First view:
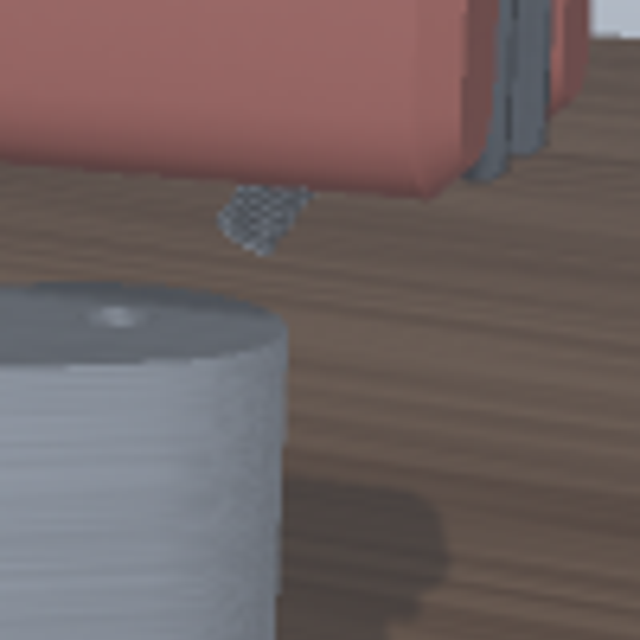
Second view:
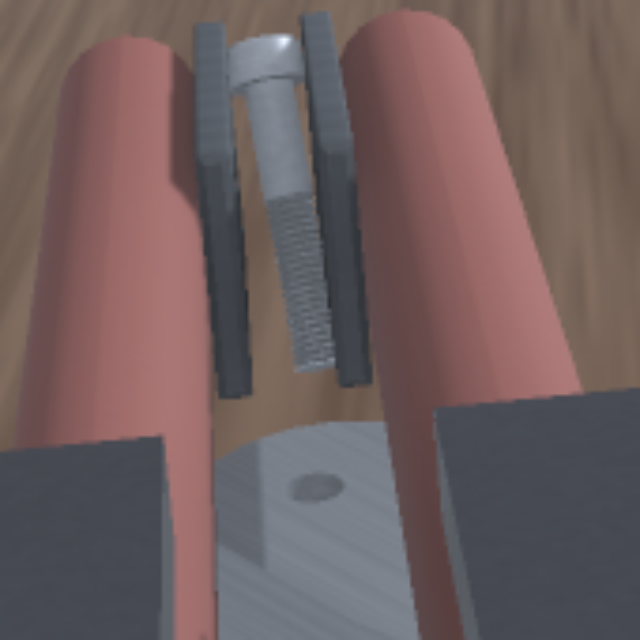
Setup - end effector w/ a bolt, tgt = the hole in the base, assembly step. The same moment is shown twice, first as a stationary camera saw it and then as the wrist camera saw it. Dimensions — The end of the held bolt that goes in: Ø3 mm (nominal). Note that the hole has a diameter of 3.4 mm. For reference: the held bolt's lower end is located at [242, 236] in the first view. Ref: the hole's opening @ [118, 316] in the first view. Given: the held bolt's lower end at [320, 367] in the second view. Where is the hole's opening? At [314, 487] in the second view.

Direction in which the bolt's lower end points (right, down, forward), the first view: [-0.50, 0.78, 0.38]
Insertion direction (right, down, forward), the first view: [0.01, 0.97, 0.24]
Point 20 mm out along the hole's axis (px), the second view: [283, 145]
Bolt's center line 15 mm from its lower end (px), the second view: [273, 112]
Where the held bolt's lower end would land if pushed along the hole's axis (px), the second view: [326, 437]
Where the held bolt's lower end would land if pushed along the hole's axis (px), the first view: [238, 334]

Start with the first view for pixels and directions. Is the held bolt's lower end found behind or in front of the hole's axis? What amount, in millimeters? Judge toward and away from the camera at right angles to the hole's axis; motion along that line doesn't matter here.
In front, 2.7 mm

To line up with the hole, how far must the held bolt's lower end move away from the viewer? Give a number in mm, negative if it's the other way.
2.7

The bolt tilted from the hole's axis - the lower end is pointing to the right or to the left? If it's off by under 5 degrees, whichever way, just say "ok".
Left

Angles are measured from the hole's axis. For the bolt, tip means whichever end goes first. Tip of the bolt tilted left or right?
Left

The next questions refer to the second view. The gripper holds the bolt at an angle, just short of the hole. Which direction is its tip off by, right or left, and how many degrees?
Right, 5.4 degrees

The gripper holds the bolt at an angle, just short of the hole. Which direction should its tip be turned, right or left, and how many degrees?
Left, 5.4 degrees

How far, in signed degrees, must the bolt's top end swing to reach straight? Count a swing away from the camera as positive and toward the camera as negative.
-31.9°
